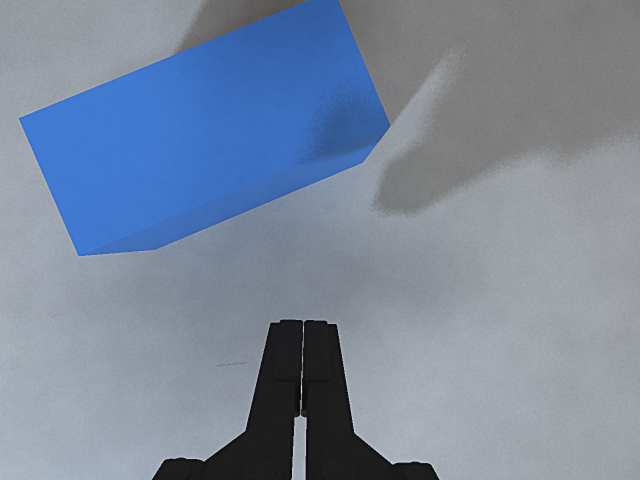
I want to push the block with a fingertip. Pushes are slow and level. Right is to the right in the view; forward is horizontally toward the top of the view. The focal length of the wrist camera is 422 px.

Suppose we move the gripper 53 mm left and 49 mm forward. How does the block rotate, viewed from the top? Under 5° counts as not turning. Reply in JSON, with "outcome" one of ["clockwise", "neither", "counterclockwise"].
{"outcome": "clockwise"}

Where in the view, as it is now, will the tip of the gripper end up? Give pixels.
[112, 165]
